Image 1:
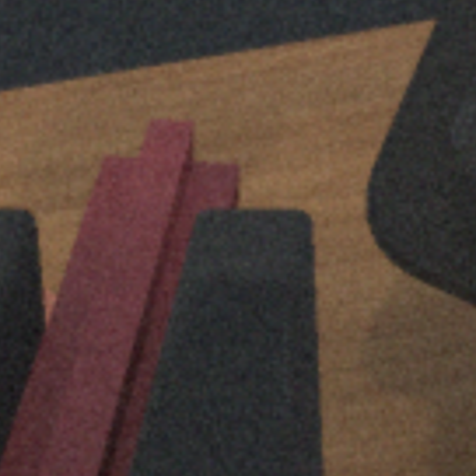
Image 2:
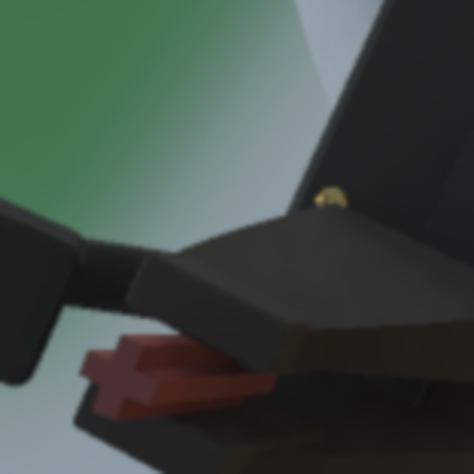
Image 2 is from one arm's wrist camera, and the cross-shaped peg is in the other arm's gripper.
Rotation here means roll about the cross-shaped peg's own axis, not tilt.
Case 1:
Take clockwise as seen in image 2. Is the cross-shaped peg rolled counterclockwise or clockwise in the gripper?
counterclockwise
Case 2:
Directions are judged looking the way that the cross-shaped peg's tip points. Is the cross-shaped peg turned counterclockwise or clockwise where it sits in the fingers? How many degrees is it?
clockwise, 4°
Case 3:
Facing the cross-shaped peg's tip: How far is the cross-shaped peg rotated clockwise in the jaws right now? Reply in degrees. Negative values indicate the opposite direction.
-4
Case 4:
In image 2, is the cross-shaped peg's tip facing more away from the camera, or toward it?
toward
